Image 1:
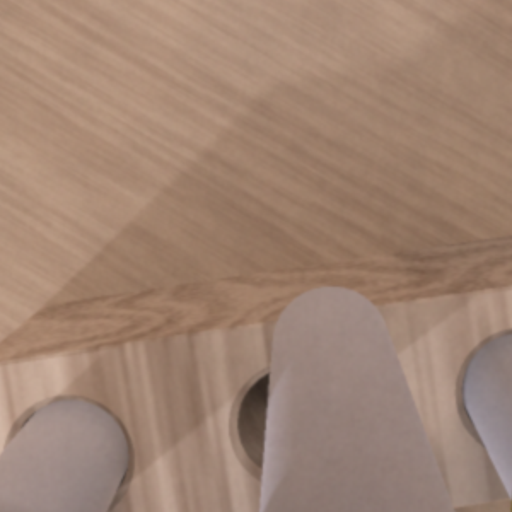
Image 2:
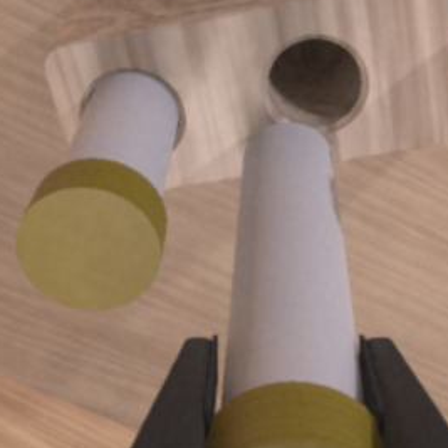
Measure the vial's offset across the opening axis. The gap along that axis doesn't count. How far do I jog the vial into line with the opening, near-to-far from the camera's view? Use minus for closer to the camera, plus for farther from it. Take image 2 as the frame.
-22 mm
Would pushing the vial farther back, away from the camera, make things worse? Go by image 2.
Yes
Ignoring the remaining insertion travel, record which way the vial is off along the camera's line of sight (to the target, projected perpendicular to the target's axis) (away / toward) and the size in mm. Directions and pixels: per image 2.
Away, 22 mm
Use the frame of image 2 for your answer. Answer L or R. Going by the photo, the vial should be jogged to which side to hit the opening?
R
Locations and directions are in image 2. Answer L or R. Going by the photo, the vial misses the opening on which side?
L
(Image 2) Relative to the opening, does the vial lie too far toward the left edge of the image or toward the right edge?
It lies too far toward the left edge.
